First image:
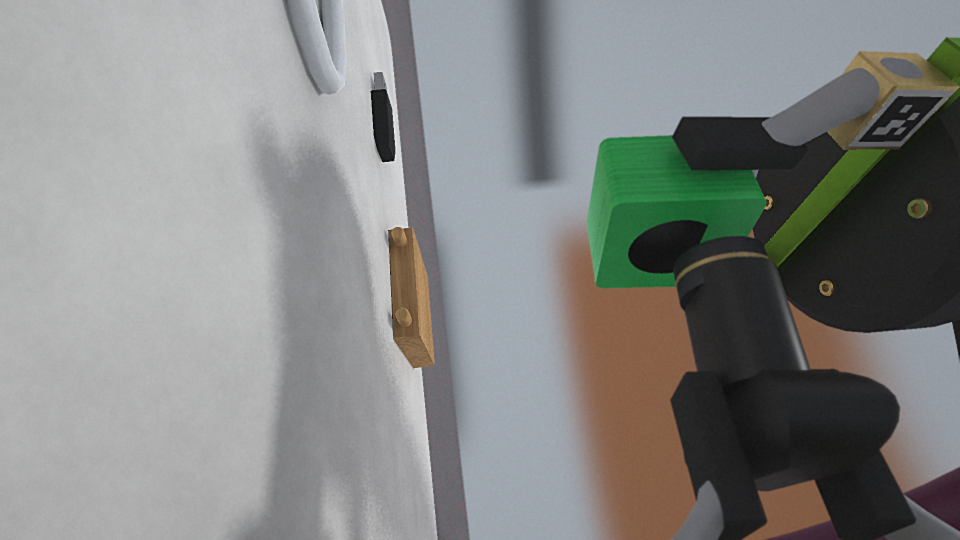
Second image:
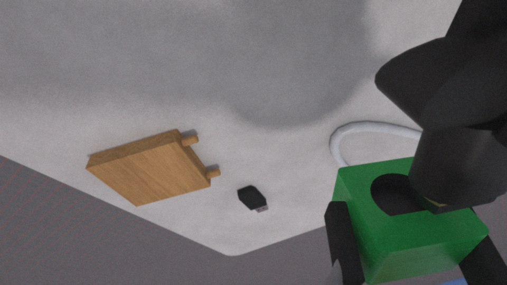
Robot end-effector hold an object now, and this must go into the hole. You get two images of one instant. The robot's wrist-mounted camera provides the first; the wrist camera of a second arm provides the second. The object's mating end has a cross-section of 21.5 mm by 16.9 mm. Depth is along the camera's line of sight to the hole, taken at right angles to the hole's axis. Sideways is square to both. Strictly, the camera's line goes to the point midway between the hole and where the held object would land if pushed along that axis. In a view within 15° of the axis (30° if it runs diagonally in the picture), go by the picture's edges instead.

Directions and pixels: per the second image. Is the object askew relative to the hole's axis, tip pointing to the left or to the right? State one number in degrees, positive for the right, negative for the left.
4
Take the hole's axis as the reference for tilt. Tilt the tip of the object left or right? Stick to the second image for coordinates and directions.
Left
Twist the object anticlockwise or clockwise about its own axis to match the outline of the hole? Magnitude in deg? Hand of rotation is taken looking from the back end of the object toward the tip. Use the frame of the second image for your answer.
anticlockwise, 1°
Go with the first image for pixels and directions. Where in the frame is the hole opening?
(671, 248)
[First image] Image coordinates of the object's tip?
(719, 260)
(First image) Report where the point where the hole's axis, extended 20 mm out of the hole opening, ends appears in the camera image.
(689, 314)
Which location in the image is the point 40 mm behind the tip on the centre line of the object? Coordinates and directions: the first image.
(764, 431)
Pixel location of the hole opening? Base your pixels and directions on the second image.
(404, 196)
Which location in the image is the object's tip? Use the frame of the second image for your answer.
(448, 193)
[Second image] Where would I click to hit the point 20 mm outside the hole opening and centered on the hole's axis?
(424, 155)
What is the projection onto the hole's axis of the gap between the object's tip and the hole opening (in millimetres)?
9.2 mm
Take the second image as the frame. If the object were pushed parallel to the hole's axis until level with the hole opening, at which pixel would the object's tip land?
(436, 211)
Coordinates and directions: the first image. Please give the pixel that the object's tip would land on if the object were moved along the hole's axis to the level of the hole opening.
(709, 231)
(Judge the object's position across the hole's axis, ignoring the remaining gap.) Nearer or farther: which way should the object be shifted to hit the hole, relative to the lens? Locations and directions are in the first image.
Farther
